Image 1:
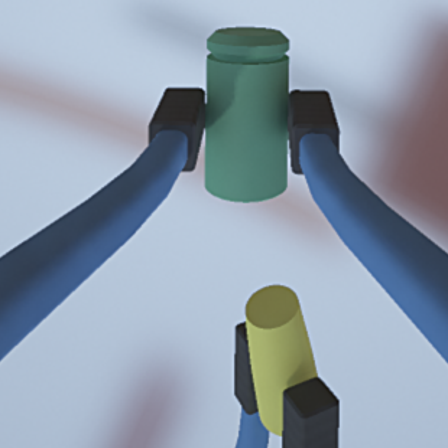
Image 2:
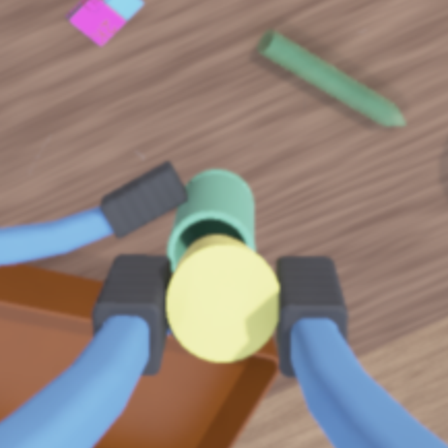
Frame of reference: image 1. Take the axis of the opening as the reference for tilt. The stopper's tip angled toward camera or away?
toward

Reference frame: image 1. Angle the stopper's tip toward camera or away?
away

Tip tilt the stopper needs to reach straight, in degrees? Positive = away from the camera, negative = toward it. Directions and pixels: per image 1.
+11°

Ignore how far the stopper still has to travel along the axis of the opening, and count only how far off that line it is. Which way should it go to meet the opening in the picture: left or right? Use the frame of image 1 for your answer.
Left

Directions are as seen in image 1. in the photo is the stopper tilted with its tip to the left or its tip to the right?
left

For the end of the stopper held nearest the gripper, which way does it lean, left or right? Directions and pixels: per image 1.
right

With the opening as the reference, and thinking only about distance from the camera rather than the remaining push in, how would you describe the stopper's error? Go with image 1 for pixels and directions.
Further from the camera than the target

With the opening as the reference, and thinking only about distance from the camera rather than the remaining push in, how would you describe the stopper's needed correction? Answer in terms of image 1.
Closer to the camera
